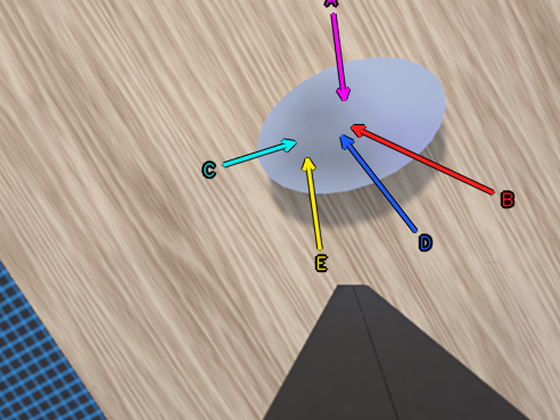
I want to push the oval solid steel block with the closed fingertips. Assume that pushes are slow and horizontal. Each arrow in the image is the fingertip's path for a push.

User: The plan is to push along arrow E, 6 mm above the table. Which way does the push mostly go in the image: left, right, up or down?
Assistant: up

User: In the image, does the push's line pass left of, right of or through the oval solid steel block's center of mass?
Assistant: Left of it

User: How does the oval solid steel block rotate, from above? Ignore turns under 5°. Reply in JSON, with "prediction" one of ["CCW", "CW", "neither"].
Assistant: {"prediction": "CW"}
